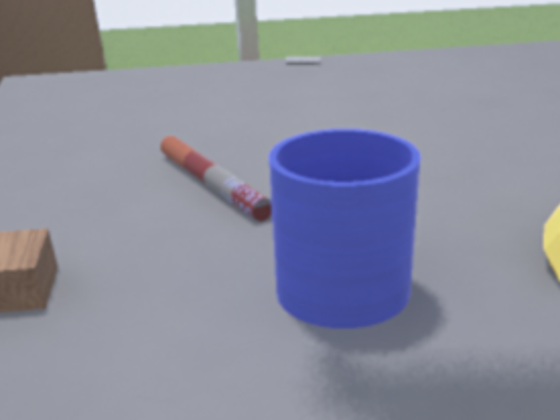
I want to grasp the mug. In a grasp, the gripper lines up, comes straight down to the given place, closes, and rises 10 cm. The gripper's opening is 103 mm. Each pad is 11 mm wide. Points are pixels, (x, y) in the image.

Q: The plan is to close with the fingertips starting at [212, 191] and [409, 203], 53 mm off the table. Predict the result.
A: A finger hits the mug on the way in.
